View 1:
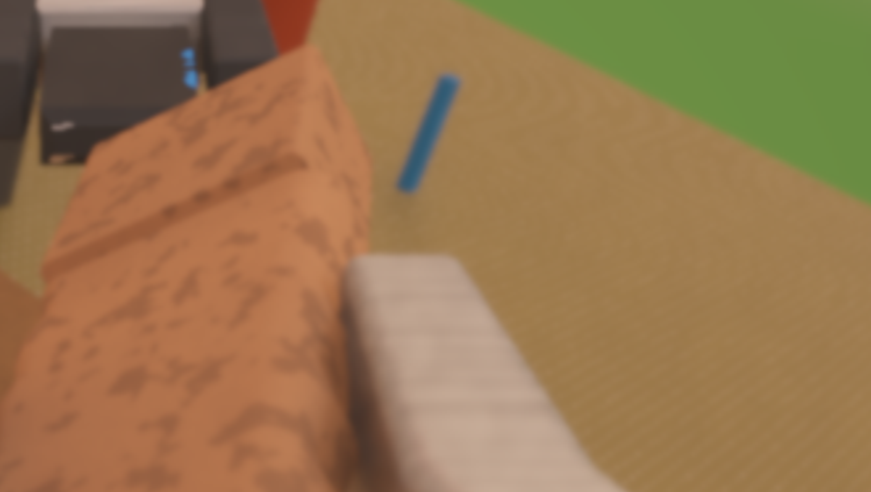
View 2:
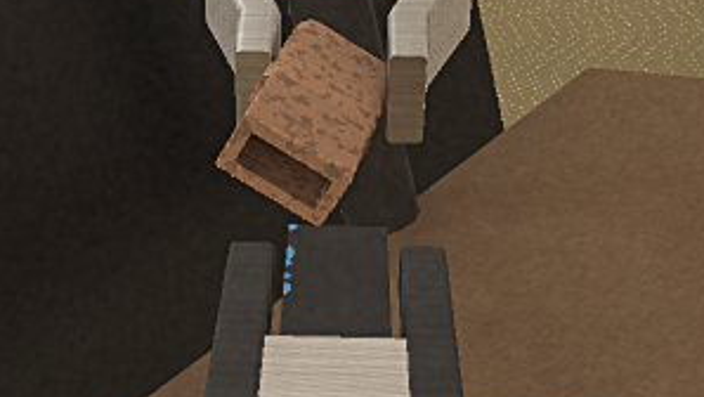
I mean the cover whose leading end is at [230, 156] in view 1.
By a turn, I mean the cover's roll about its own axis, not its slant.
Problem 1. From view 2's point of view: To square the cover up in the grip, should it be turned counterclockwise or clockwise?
counterclockwise
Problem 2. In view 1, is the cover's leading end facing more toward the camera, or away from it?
away
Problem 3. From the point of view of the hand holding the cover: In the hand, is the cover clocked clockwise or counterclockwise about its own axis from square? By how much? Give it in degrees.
counterclockwise, 29°
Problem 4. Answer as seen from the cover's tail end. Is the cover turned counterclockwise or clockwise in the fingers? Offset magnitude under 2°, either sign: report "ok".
counterclockwise
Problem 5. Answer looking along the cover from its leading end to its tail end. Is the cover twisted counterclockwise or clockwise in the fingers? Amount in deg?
clockwise, 29°
